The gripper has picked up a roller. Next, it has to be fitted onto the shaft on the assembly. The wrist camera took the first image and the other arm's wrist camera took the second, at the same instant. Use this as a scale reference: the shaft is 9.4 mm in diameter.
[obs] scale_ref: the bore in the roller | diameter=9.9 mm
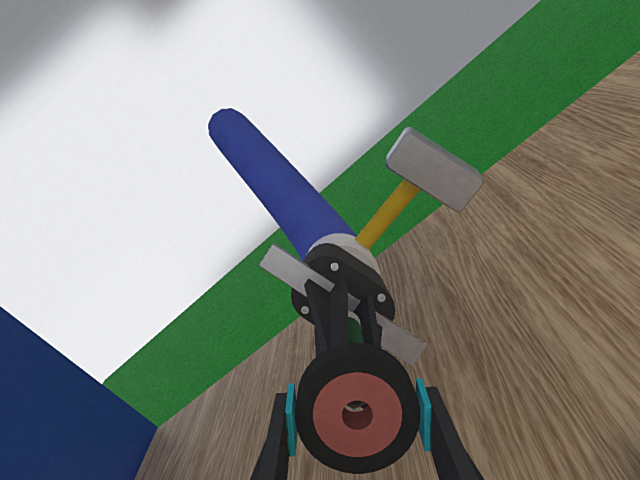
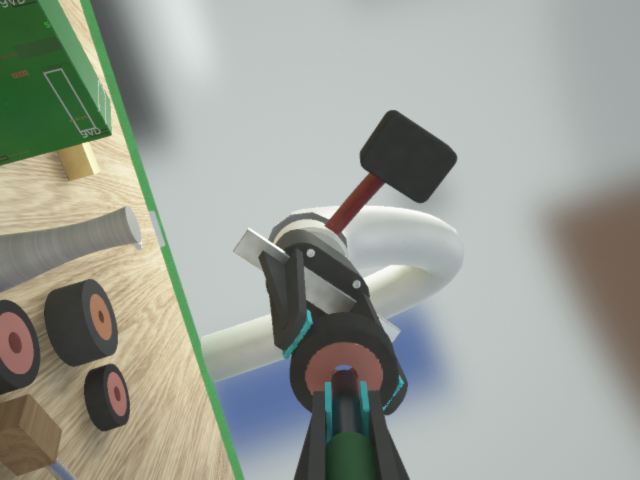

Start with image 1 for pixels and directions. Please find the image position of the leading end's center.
[355, 398]
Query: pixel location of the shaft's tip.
[355, 397]
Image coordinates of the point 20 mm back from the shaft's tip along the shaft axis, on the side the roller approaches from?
[358, 427]
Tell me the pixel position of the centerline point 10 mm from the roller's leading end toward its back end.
[357, 412]
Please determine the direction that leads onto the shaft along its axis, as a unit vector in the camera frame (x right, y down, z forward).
[0.03, -0.12, 0.99]
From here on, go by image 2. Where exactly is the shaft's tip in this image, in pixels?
[343, 378]
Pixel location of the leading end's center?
[344, 377]
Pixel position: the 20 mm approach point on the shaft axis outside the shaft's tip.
[341, 350]
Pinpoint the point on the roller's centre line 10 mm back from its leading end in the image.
[343, 362]
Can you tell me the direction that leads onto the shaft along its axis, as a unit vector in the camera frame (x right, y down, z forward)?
[-0.02, 0.28, -0.96]
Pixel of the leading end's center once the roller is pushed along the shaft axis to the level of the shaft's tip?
[344, 377]
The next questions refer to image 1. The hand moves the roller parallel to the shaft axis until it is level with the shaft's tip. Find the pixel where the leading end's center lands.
[355, 397]
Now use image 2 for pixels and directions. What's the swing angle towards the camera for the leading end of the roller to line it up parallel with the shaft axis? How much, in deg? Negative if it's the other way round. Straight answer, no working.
0.3
